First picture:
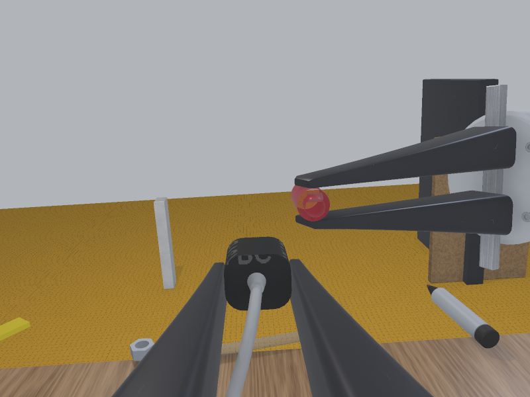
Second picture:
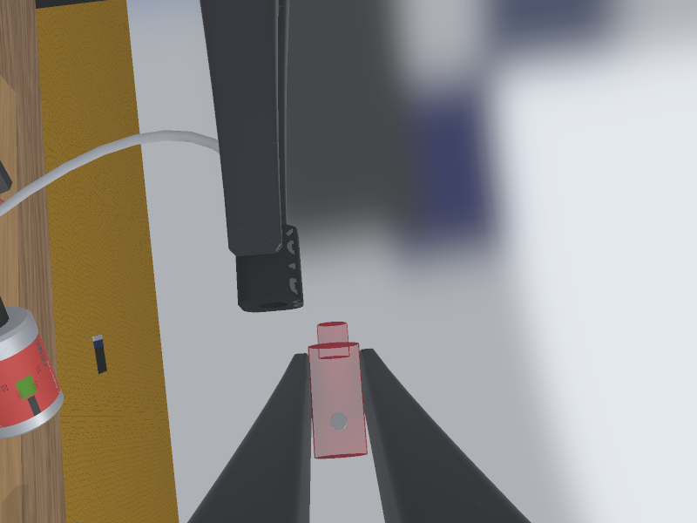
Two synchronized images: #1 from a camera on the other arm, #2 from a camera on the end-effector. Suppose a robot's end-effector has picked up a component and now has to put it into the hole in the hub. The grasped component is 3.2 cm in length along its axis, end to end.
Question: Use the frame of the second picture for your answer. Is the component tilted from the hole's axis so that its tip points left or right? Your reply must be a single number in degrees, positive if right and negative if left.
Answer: 1

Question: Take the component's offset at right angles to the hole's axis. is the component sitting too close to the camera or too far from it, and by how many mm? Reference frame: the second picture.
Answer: too close to the camera, 25 mm

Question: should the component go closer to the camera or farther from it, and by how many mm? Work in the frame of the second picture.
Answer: farther from the camera, 25 mm
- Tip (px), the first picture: x=315, y=207
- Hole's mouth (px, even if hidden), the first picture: x=255, y=260
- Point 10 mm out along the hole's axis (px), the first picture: x=255, y=252
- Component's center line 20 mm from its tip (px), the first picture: x=308, y=199
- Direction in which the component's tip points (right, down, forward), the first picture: [0.03, 0.16, -0.99]
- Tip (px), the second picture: x=332, y=323
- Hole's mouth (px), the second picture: x=273, y=305
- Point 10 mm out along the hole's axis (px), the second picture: x=275, y=338
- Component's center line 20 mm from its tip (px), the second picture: x=337, y=403
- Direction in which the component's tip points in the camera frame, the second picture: [-0.07, -0.97, 0.24]
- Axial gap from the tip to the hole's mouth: 11 mm
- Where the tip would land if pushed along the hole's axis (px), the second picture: x=328, y=284
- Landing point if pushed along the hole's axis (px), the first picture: x=319, y=213

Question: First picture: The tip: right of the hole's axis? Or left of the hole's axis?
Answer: Right
